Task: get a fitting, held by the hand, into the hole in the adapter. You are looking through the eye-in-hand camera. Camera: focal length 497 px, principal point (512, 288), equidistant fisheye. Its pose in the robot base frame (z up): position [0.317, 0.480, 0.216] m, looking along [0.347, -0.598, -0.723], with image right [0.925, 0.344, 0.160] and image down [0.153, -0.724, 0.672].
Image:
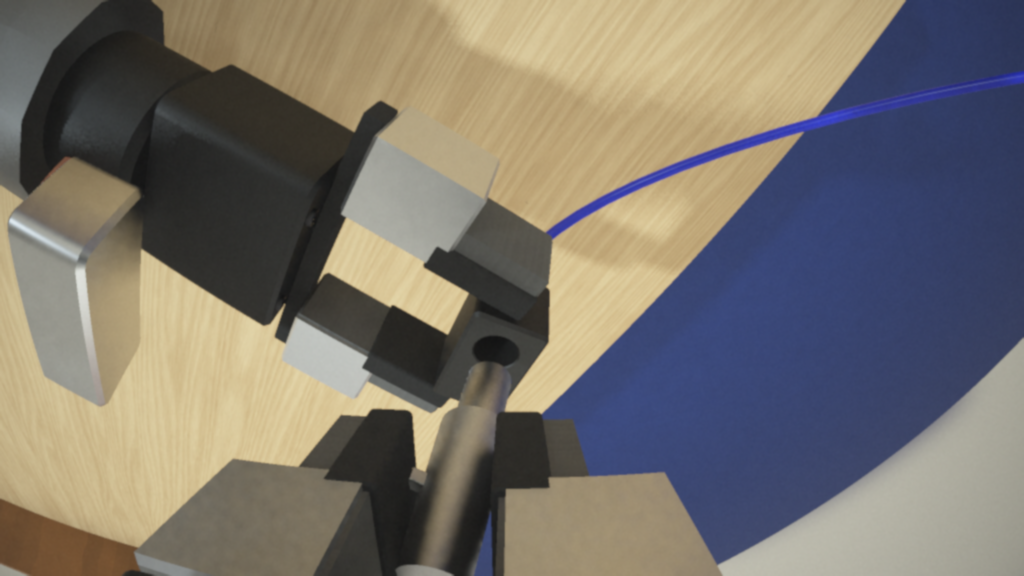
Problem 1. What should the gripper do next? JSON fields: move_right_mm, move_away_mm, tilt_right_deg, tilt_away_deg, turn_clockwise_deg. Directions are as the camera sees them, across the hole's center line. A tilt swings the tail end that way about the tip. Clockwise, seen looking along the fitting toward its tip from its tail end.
{"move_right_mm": 0.6, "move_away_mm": 4.1, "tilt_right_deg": 5, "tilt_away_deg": 8, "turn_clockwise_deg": 0}
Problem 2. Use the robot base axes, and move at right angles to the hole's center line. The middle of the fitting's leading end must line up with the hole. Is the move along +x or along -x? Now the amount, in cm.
+x, 0.15 cm
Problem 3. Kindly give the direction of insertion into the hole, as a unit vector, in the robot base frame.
[0.24, 0.00, -0.97]
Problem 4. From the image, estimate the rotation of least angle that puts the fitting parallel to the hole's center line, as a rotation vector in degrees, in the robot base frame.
[7, 7, 2]
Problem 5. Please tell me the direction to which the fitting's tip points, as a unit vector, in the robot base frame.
[0.36, -0.12, -0.93]
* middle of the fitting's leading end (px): (490, 377)
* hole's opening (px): (495, 352)
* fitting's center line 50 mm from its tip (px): (440, 551)
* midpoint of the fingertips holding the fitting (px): (456, 465)
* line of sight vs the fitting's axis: 41°
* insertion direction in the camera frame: [0.07, -0.62, 0.79]
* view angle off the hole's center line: 46°
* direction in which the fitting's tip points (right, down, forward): [0.14, -0.48, 0.87]
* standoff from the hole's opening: 1.28 cm
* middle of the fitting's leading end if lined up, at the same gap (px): (491, 388)
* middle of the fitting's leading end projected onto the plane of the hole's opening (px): (495, 342)
